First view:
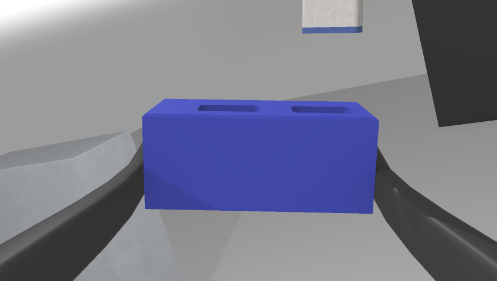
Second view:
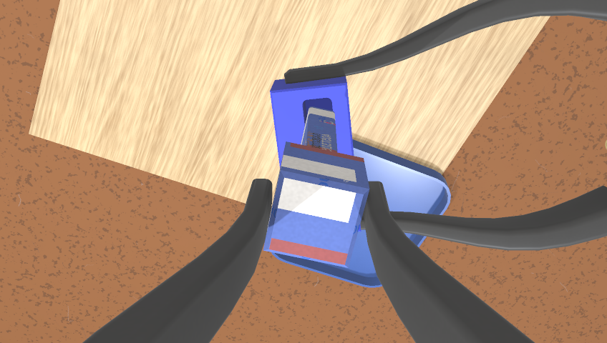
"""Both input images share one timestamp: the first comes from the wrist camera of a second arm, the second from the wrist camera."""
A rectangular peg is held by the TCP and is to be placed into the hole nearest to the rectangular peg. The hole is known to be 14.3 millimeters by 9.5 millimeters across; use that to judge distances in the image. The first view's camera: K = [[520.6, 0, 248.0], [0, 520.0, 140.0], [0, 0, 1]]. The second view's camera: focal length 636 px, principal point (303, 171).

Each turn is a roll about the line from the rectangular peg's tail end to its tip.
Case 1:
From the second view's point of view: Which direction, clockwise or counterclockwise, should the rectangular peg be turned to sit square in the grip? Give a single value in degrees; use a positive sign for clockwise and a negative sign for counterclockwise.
-11
